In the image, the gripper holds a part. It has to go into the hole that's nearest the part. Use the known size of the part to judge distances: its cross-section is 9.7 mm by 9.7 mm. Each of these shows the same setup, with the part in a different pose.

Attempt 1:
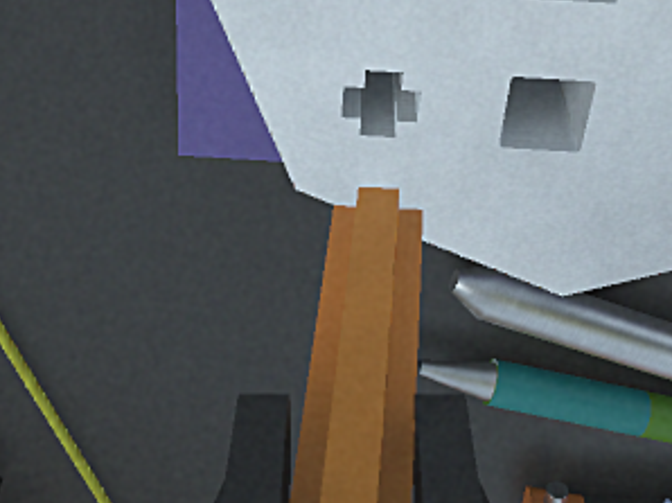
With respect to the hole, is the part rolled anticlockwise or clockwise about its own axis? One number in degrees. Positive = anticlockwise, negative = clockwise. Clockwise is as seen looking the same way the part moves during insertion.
4
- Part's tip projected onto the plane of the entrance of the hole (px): [374, 88]

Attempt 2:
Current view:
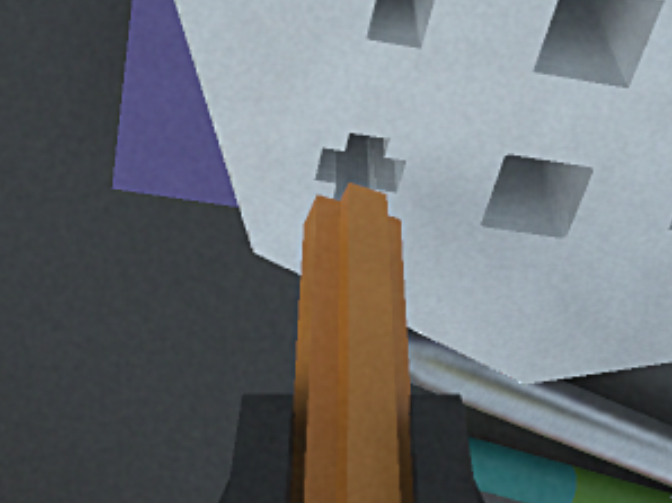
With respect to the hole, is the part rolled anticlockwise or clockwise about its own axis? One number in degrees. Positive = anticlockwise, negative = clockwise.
-9
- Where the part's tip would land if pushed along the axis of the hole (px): [349, 159]

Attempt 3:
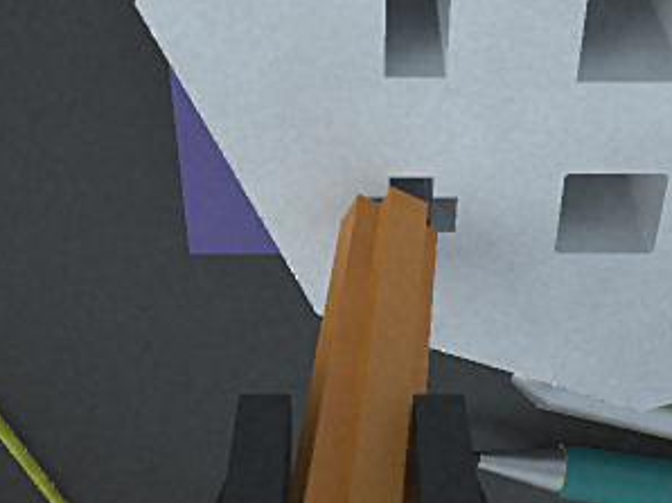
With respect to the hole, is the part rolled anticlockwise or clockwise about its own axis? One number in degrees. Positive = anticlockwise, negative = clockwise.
-26
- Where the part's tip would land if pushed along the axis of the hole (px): [389, 221]

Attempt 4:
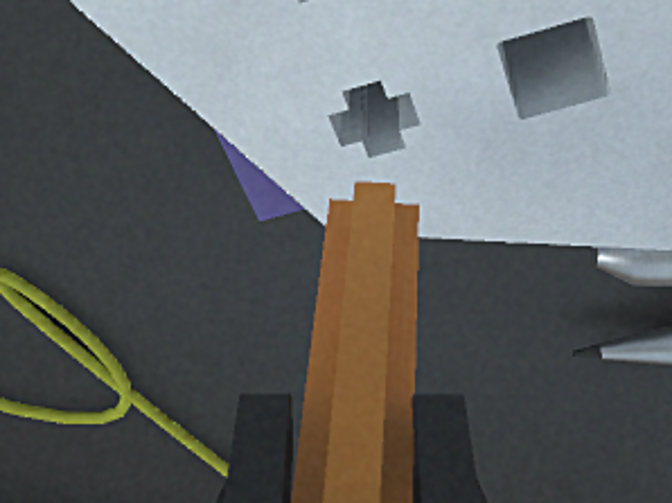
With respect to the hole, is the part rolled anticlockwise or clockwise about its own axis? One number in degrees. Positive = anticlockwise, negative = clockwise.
-20
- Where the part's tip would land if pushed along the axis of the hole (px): [371, 135]

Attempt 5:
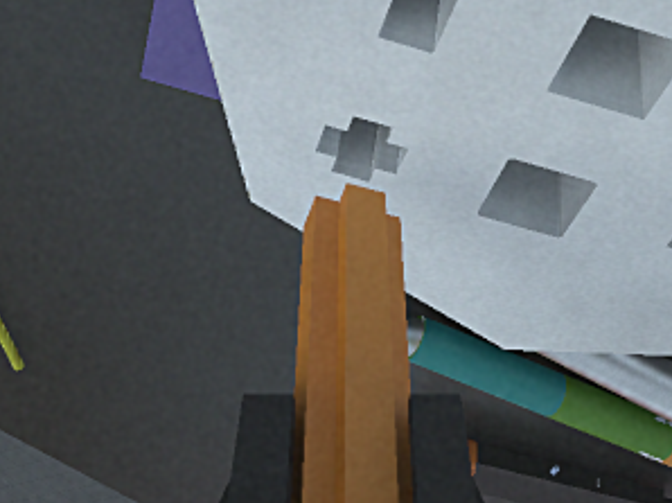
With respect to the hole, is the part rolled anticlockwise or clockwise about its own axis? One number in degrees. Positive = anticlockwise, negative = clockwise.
-2
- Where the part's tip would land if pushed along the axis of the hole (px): [365, 141]

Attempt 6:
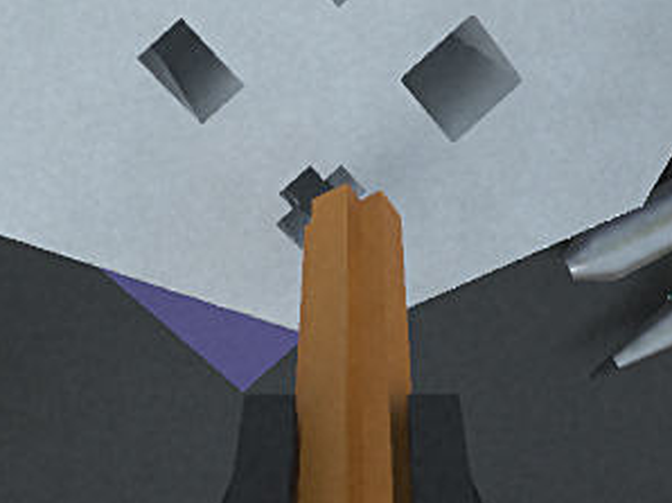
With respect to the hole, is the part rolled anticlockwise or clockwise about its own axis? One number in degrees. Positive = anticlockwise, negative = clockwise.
-6
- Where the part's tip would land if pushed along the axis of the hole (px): [333, 196]

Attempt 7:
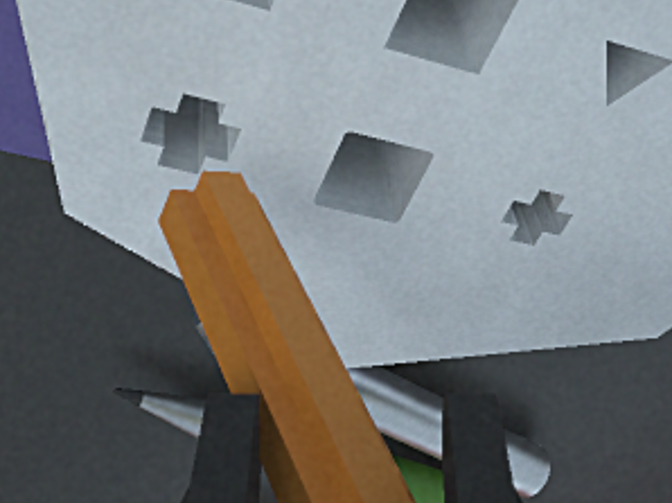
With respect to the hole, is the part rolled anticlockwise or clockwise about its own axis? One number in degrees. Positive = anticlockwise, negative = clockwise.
-2
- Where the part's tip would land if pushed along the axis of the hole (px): [205, 153]

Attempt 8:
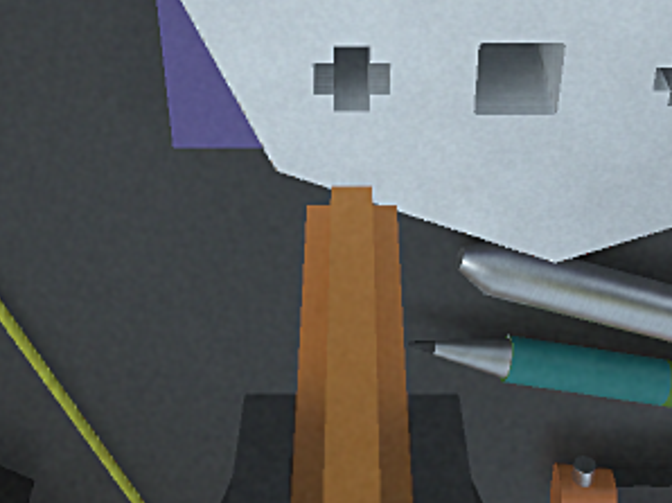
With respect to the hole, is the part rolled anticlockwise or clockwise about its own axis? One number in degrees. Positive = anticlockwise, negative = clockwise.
0
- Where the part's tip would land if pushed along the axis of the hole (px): [351, 79]
